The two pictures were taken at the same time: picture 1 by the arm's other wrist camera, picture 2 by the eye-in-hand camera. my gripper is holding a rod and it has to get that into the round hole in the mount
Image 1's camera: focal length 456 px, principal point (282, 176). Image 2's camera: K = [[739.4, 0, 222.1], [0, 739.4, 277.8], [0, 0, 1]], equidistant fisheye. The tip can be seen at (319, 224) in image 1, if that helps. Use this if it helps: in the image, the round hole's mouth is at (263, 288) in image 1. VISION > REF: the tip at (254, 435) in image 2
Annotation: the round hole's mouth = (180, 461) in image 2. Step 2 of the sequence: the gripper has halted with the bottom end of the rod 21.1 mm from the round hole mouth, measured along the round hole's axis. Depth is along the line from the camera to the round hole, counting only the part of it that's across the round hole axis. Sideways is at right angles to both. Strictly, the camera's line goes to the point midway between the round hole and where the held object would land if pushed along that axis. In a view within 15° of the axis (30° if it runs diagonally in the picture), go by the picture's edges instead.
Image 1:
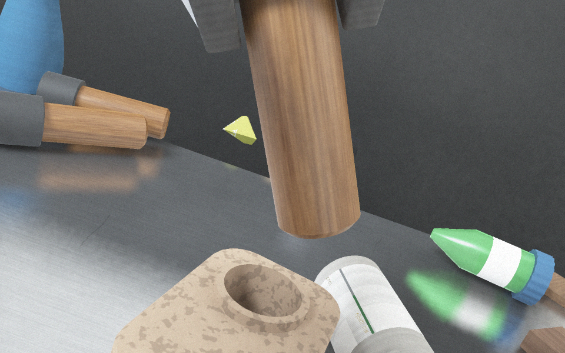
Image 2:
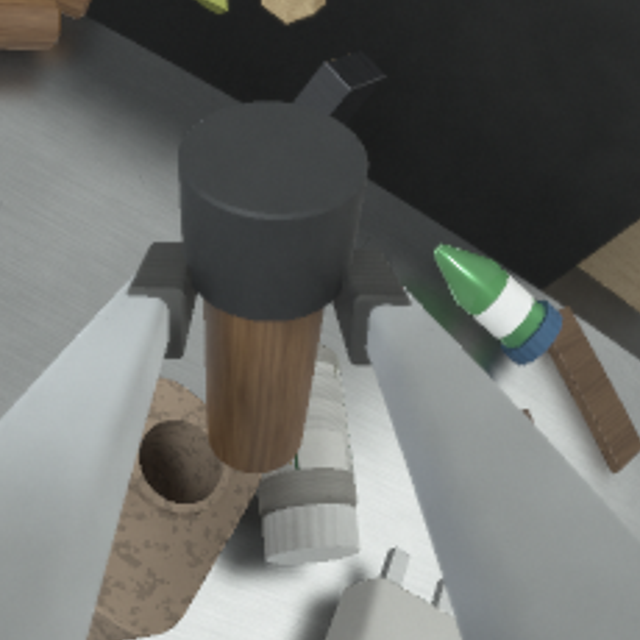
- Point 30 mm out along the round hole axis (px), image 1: (300, 185)
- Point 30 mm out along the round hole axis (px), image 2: (240, 416)
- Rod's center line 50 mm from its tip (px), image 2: (266, 275)
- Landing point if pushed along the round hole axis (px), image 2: (212, 464)
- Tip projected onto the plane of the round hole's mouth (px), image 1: (293, 292)
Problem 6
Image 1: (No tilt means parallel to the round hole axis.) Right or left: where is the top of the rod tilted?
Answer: left
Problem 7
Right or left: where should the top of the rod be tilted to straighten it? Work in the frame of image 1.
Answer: right
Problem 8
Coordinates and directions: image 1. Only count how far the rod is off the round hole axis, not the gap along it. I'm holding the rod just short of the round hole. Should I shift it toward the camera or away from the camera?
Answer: I should shift it toward the camera.
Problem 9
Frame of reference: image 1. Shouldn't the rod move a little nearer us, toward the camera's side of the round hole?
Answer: Yes
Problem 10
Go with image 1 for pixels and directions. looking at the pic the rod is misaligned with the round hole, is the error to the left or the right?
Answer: to the right
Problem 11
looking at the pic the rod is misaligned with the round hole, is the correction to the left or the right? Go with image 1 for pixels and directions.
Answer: to the left
